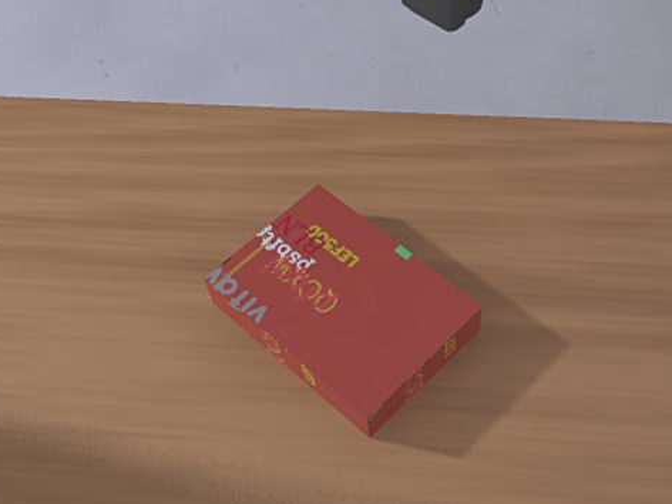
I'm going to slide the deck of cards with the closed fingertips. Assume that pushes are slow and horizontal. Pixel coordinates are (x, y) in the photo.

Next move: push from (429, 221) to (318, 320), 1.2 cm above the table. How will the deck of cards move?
It slides along with almost no turn.
